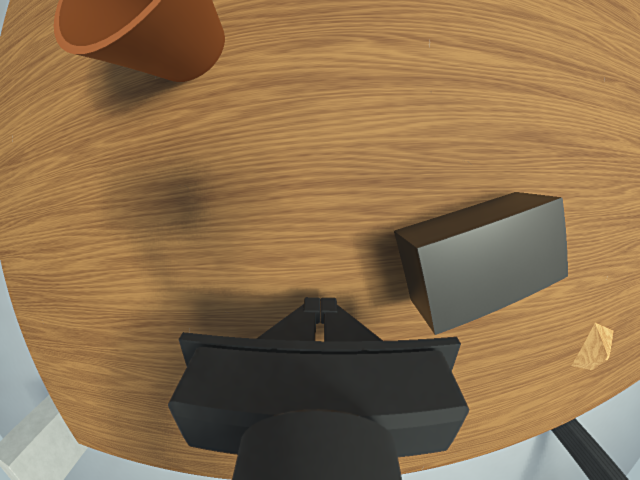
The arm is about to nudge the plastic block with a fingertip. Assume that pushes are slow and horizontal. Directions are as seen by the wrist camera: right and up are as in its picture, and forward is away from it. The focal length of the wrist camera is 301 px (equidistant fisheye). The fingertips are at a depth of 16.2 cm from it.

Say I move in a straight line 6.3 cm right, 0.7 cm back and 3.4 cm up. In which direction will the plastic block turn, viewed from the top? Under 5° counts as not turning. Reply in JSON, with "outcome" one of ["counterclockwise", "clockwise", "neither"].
{"outcome": "clockwise"}

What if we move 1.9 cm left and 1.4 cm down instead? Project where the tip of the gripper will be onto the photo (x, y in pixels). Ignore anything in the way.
(286, 327)

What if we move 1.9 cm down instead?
(320, 337)

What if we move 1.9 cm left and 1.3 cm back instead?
(282, 308)
